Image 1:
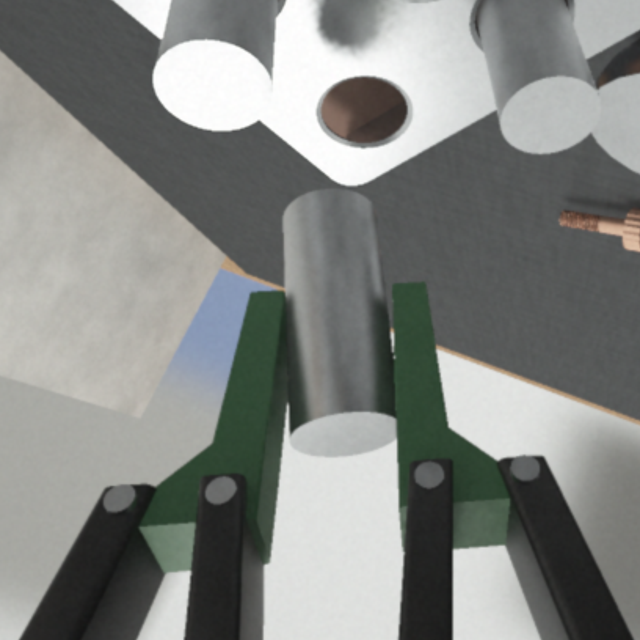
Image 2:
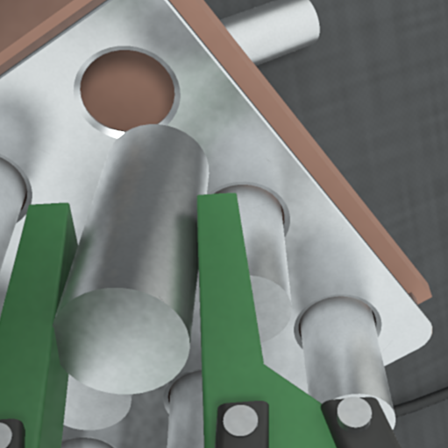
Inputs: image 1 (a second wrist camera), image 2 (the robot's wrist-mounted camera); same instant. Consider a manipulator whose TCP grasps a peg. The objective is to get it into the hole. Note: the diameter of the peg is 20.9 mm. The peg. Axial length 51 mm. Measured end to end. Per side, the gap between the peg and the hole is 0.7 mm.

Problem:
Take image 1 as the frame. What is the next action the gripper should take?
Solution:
Tilt the peg's tail end 3° left and 2° towards the camera, pivoting on its tip. Move the peg 9 mm right and 1 mm towards the camera. Then slide it straight in.
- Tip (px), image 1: x=330, y=218
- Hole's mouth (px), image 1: x=364, y=113
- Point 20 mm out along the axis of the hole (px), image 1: x=368, y=170
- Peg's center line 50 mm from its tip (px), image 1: x=346, y=429
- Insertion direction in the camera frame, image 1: [-0.11, -0.77, 0.63]
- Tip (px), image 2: x=157, y=169
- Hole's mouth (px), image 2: x=127, y=93
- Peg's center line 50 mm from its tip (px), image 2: x=121, y=337
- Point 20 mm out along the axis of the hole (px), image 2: x=119, y=137
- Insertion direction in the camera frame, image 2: [-0.05, -0.51, 0.86]
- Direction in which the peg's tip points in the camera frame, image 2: [0.00, -0.47, 0.88]
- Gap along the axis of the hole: 34 mm
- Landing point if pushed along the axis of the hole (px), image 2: x=165, y=91
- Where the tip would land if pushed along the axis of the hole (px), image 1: x=329, y=117
